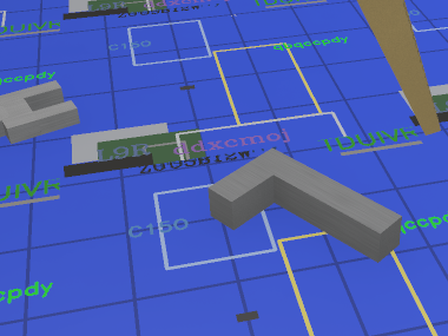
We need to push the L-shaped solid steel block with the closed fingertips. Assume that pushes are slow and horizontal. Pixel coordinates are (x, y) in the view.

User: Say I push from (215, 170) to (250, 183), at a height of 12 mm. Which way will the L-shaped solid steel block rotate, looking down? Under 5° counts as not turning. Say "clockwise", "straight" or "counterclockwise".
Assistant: straight
